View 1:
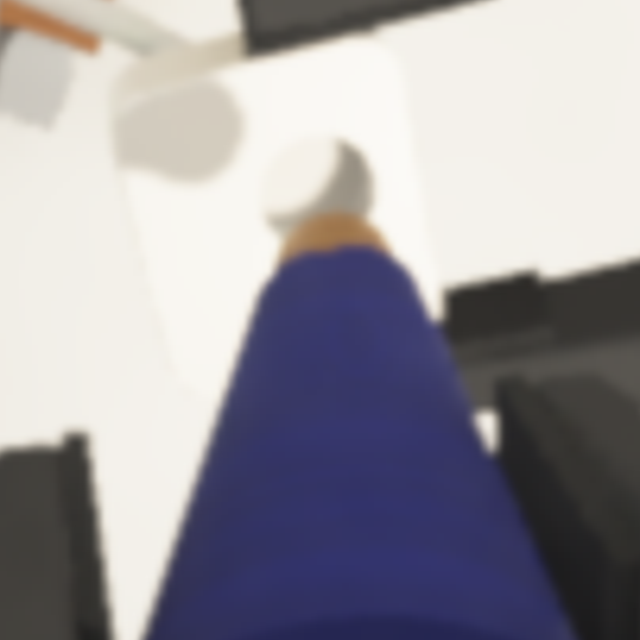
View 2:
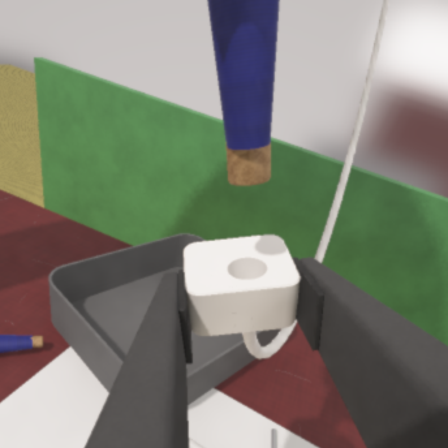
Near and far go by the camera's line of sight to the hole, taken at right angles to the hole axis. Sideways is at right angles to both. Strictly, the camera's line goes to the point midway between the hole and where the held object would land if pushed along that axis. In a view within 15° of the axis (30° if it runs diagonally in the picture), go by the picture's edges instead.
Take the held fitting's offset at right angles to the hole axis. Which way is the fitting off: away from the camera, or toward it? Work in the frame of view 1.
toward
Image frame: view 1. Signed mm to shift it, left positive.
-1.5 mm
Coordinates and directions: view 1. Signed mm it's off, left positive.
1.5 mm
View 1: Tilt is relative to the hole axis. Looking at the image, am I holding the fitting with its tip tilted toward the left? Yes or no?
No
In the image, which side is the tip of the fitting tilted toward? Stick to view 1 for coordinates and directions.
Right
